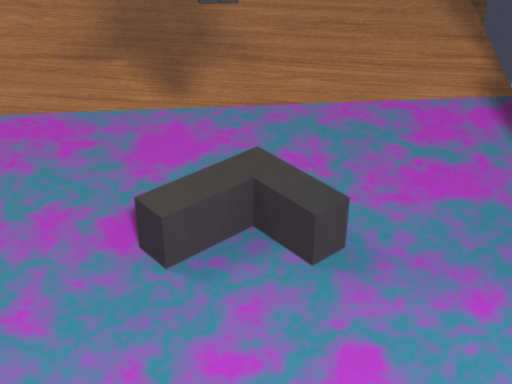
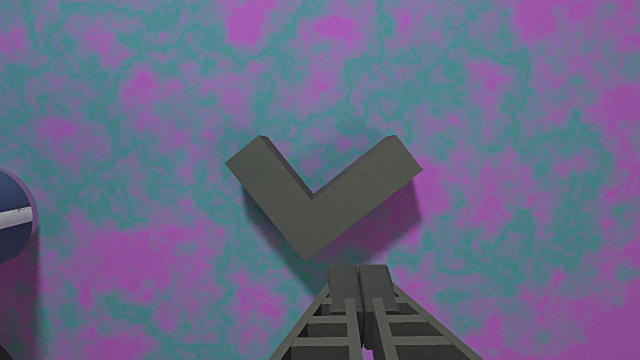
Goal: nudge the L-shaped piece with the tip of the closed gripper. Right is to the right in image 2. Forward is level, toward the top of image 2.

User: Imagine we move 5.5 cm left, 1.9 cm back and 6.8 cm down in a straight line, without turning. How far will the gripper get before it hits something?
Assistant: All the way
